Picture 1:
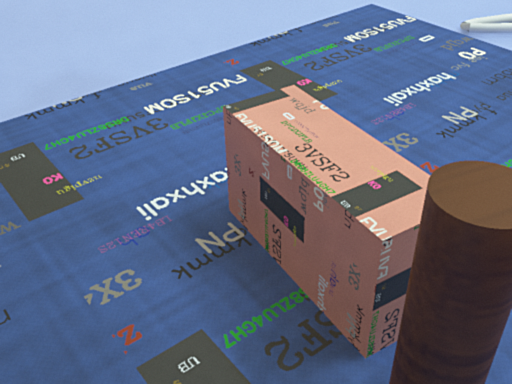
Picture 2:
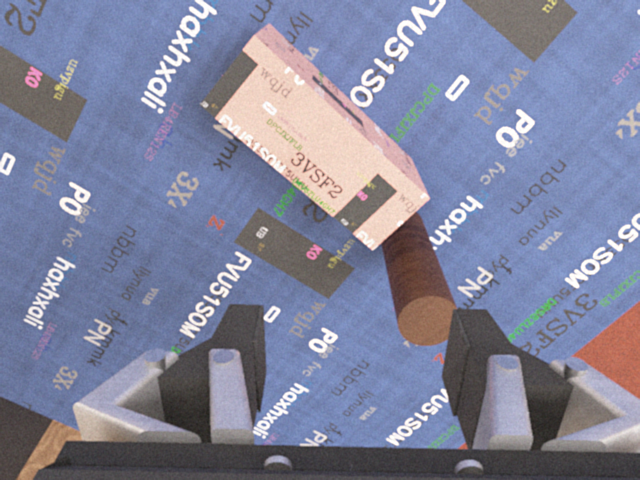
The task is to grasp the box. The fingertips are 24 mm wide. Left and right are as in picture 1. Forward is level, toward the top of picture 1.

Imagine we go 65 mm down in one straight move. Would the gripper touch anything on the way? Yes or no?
No
